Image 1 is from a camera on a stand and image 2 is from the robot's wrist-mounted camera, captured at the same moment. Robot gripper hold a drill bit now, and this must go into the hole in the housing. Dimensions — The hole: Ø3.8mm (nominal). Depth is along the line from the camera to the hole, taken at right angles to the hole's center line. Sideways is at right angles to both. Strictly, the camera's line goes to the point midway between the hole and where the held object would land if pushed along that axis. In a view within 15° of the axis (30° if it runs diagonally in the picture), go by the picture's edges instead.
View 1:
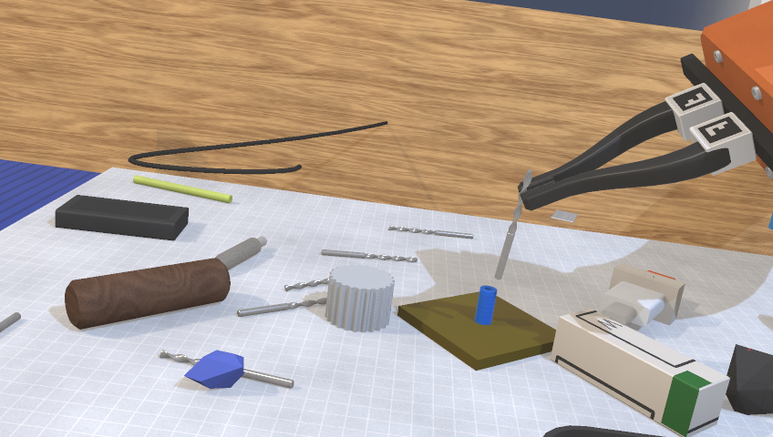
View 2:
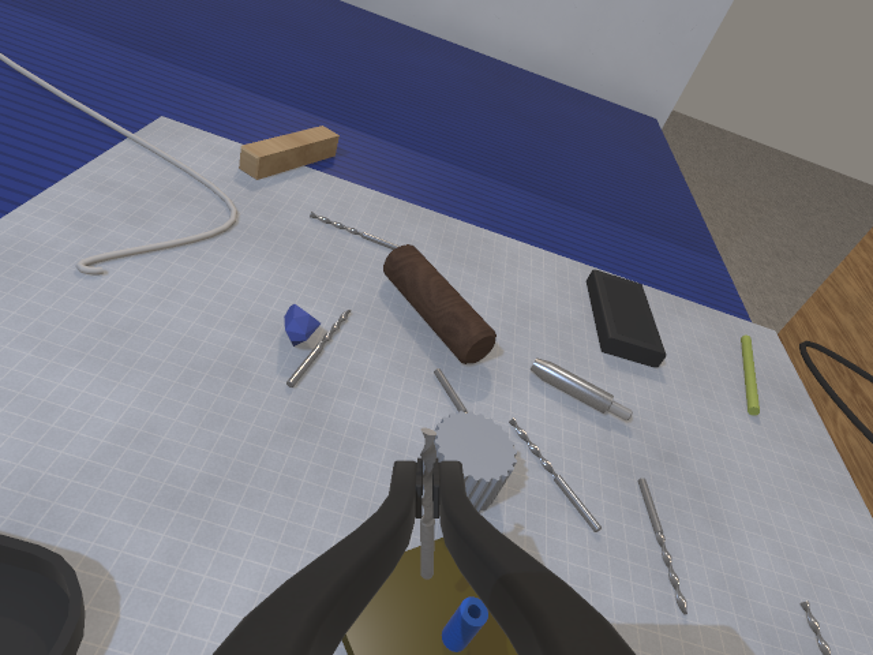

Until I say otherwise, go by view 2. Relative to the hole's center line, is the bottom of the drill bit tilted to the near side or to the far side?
Far side

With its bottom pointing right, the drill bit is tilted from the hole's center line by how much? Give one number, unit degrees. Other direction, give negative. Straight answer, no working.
+13

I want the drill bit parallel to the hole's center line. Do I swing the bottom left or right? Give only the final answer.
Left
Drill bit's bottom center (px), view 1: (497, 277)
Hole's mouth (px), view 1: (488, 288)
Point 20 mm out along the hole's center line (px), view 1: (495, 248)
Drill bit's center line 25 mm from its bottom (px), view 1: (511, 232)
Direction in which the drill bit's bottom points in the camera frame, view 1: [-0.15, 0.82, 0.55]
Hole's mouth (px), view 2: (474, 611)
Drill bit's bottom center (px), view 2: (427, 573)
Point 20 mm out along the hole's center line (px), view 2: (501, 575)
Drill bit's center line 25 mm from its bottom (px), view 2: (427, 519)
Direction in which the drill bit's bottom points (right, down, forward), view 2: [-0.01, 0.76, 0.65]
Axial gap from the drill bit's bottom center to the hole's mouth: 12.5 mm
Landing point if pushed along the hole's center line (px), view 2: (413, 596)
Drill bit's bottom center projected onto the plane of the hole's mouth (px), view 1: (493, 303)

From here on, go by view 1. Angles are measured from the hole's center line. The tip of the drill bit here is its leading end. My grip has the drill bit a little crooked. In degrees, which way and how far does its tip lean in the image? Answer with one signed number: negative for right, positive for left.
5°
